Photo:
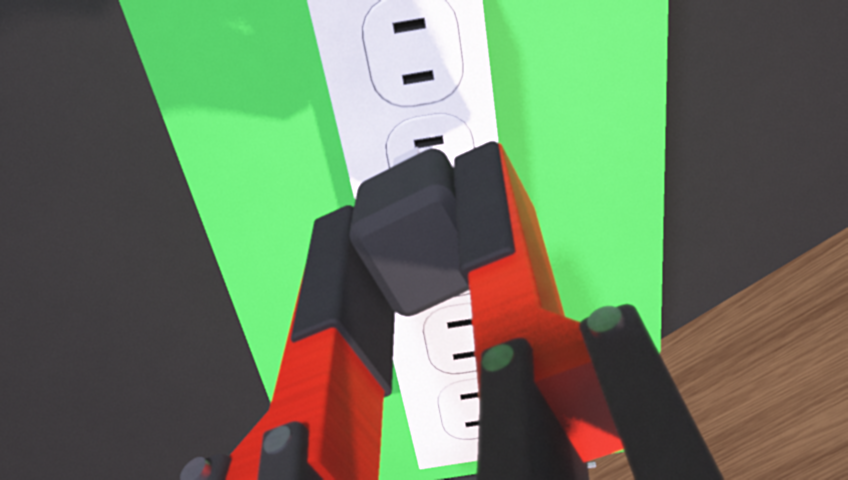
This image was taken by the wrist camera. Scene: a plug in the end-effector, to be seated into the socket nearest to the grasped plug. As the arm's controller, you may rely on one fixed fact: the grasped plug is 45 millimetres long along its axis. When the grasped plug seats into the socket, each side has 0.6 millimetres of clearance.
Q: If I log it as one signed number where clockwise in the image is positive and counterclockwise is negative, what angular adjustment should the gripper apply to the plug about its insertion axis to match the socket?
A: 18.3°
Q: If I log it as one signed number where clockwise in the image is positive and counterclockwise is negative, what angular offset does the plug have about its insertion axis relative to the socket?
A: -18.3°
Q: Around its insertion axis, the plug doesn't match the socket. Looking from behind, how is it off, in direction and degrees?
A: Counter-clockwise by 18.3°
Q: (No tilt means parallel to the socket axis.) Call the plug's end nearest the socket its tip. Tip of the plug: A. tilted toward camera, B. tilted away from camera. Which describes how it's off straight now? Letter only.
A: B
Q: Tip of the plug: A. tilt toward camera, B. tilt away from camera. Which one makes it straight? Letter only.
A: A
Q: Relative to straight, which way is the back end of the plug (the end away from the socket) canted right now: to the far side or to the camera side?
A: Camera side
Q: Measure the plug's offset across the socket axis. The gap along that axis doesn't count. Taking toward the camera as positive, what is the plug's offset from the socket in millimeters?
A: 3 mm
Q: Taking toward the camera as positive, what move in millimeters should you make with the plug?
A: -3 mm
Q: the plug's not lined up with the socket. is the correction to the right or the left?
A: to the right
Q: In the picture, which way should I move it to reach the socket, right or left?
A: right
